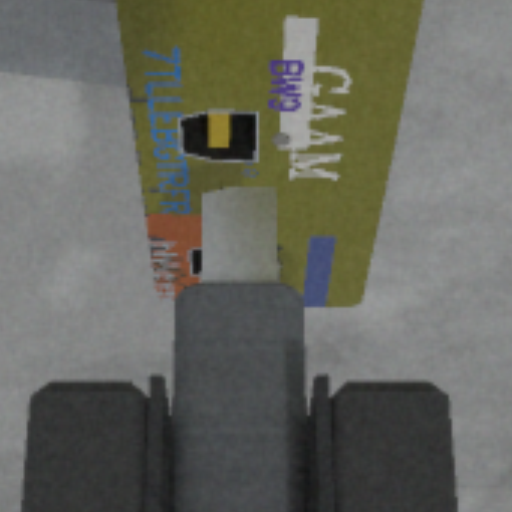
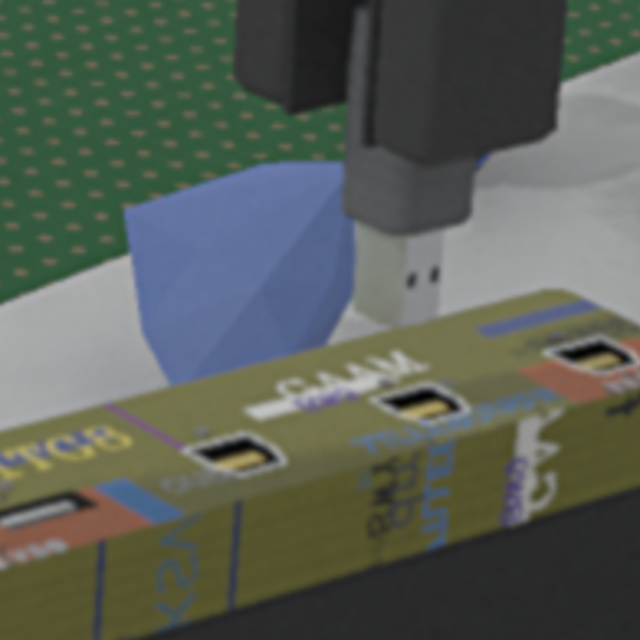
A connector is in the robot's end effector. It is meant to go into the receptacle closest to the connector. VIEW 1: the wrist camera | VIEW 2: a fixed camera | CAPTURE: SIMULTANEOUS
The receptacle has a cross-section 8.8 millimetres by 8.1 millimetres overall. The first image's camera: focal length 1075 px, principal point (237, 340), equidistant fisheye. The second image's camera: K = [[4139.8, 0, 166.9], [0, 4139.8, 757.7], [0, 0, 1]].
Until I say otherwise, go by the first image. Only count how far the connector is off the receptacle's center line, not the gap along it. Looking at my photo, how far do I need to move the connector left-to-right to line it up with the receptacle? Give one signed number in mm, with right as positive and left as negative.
-2.5 mm
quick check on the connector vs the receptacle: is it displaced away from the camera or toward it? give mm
toward the camera, 3.0 mm
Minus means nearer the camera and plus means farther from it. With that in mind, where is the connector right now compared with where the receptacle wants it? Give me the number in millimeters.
-3.0 mm
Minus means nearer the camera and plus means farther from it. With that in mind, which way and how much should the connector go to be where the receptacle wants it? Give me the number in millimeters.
+3.0 mm
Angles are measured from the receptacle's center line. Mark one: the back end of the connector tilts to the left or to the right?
right
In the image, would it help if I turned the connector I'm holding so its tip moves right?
Yes
